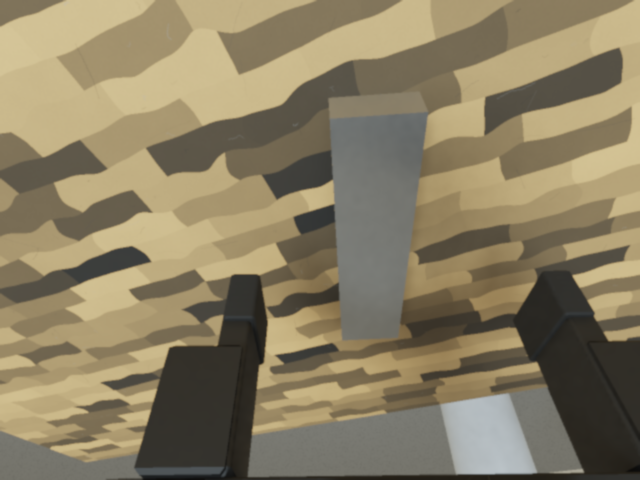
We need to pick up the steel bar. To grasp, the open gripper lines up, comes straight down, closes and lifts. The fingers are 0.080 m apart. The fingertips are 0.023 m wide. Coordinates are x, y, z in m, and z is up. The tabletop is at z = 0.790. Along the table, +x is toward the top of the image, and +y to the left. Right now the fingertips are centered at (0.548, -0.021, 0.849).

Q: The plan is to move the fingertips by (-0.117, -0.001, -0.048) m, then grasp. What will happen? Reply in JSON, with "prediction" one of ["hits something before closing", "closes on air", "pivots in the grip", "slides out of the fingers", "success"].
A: {"prediction": "closes on air"}

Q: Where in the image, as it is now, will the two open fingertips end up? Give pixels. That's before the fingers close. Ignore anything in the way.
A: (291, 351) and (424, 349)

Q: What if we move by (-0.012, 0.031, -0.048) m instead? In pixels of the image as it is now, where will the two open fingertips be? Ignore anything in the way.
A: (202, 224) and (395, 222)

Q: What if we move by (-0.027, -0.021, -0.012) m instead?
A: (329, 316) and (542, 314)

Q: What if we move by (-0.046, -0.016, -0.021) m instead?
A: (316, 324) and (504, 322)

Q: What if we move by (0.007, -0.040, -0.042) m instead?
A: (382, 194) and (597, 192)

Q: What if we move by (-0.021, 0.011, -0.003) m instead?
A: (238, 330) and (467, 327)

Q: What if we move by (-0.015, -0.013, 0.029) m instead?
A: (306, 415) and (590, 412)

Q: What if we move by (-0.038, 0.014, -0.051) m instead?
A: (253, 260) and (425, 258)
